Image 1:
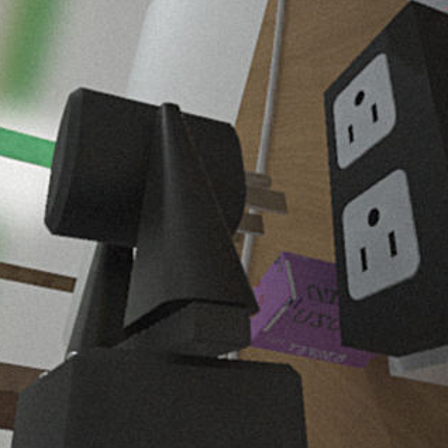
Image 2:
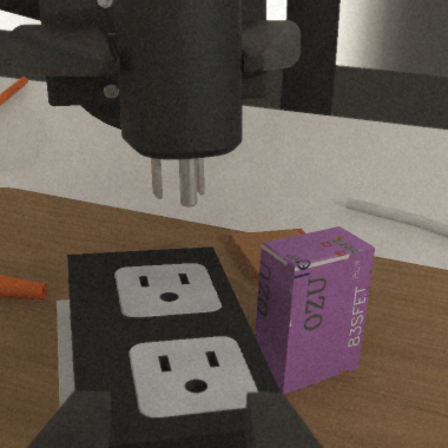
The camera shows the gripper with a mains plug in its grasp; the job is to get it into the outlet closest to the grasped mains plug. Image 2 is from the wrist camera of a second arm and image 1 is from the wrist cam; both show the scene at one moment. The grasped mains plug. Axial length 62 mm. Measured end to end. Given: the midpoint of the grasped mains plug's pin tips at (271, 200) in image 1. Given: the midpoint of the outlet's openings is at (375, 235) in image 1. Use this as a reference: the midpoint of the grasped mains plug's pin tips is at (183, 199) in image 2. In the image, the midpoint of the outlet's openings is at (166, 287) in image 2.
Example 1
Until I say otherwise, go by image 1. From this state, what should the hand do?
Swing the mains plug's rear end 3 deg toward the top of the picture and 5 deg to the far side, pivoting on its tip. Twist it 6 deg clockwise, as seen from its rear end. Shift the mains plug 2.2 mm toward the bottom of the picture and 5.8 mm to the near side. Then guide it straight in.
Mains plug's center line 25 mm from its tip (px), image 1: (191, 184)
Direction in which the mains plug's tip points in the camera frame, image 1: [0.93, 0.19, 0.30]
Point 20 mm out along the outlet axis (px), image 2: (167, 229)
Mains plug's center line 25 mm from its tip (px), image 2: (180, 113)
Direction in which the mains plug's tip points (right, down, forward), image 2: [0.00, 0.95, 0.32]
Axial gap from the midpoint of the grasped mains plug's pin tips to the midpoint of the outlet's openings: 31.6 mm
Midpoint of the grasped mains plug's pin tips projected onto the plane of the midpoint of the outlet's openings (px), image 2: (181, 294)
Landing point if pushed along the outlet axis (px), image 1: (365, 225)
